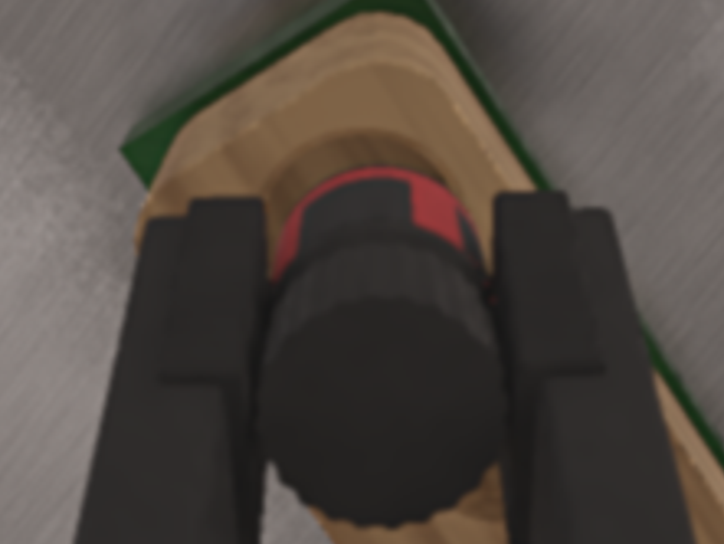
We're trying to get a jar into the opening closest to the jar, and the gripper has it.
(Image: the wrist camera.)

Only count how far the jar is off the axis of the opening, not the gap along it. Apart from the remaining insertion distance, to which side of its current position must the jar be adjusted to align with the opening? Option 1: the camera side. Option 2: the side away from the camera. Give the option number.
2
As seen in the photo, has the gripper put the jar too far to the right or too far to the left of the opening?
It has put it too far to the right.
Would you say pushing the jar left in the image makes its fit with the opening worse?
No
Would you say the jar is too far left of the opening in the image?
No
